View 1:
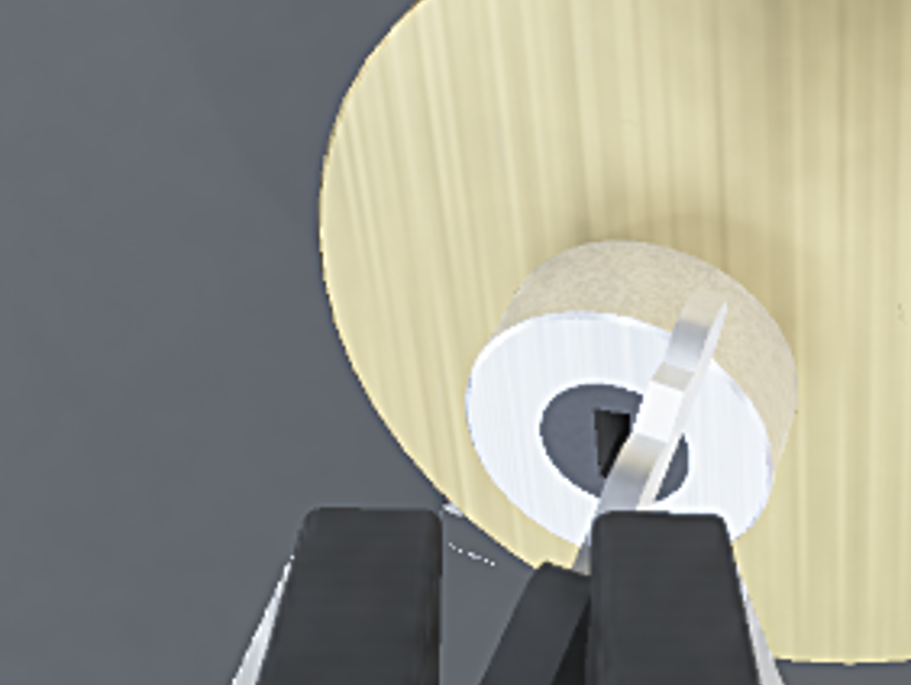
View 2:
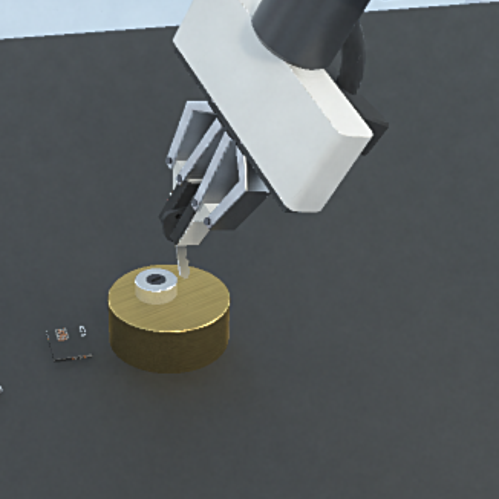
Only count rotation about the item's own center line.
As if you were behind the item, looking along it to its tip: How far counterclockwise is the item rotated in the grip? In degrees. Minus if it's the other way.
-2
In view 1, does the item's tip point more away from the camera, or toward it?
away
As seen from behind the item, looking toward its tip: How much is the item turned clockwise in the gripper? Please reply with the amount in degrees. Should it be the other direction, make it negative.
2
